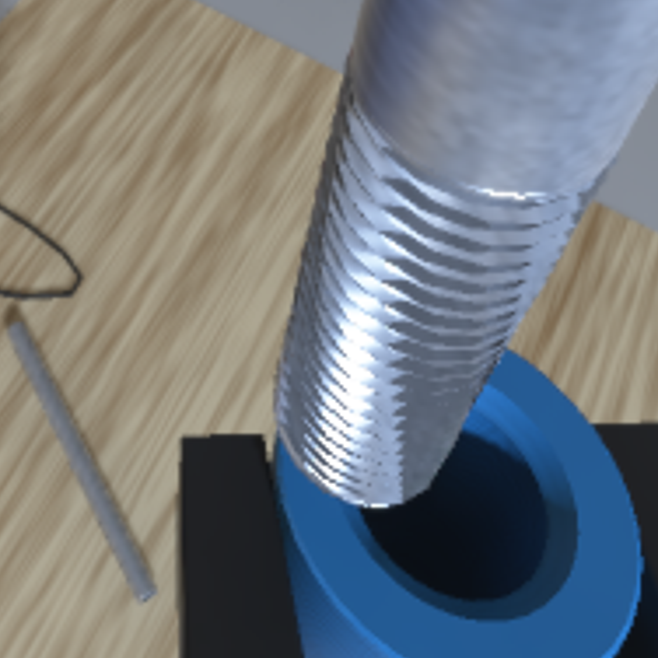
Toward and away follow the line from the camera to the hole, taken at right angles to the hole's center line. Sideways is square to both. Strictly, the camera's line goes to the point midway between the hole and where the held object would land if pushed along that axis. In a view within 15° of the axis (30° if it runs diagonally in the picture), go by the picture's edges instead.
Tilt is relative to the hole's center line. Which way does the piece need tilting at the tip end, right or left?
Right
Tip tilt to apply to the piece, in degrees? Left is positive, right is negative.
-2°
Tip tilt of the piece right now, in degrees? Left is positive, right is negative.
+2°
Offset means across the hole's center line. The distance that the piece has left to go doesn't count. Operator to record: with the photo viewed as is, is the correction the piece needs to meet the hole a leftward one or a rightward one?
Rightward
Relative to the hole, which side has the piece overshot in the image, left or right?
Left
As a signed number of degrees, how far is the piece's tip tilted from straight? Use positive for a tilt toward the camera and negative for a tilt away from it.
-4°
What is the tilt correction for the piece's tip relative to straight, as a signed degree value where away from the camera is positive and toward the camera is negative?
-4°
